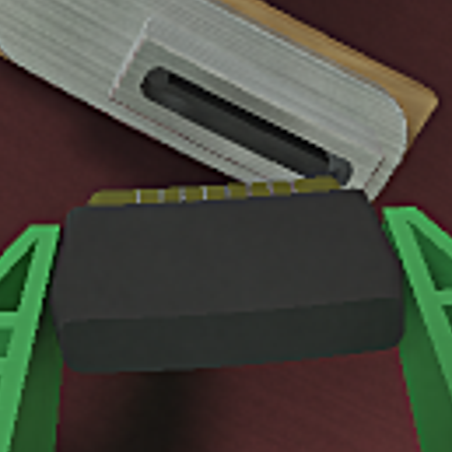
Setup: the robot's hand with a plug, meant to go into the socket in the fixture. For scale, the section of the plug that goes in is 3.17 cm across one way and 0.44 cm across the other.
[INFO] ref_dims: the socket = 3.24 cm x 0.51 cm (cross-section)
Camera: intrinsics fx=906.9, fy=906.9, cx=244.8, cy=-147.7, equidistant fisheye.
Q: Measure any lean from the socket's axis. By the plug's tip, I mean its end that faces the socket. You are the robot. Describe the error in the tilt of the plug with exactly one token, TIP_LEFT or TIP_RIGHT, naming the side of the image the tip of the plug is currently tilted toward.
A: TIP_LEFT
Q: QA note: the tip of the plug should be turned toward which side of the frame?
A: Right
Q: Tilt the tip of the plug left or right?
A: Right
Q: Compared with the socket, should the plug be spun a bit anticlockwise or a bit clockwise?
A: clockwise
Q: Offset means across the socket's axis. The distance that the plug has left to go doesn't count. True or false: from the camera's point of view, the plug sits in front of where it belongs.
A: False
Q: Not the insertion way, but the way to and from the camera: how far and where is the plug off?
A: 5 mm too far from the camera
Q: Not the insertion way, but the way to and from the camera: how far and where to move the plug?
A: 5 mm closer to the camera
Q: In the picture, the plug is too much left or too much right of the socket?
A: Too much left
